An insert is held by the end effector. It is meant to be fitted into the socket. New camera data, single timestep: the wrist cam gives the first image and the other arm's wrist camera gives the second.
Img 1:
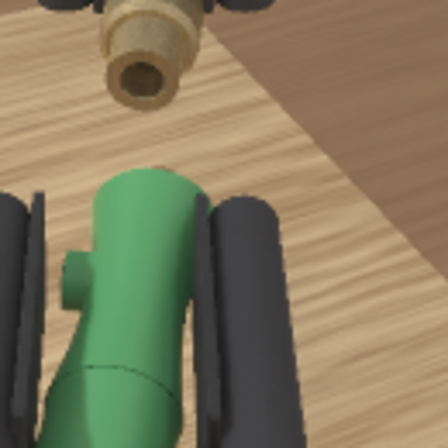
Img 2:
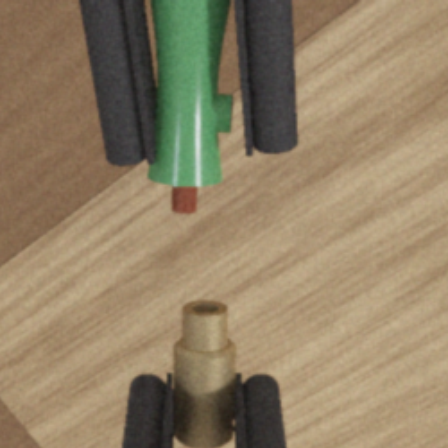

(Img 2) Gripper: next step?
Shift the insert 3.4 mm to the right. Then slide it straight in.
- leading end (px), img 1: x=161, y=182
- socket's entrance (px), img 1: x=142, y=81
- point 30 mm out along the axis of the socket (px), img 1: x=106, y=284
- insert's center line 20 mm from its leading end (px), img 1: x=130, y=331
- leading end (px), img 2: x=183, y=210
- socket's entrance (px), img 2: x=205, y=307
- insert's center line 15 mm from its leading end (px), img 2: x=187, y=108
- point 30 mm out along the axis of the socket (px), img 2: x=207, y=113
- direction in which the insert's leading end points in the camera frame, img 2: [-0.04, 0.88, 0.48]
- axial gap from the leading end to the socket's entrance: 15.7 mm
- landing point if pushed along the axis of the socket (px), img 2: x=184, y=307
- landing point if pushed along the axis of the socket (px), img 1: x=176, y=83

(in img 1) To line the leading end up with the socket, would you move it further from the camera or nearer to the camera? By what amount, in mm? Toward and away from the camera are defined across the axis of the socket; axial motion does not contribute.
0.5 mm further
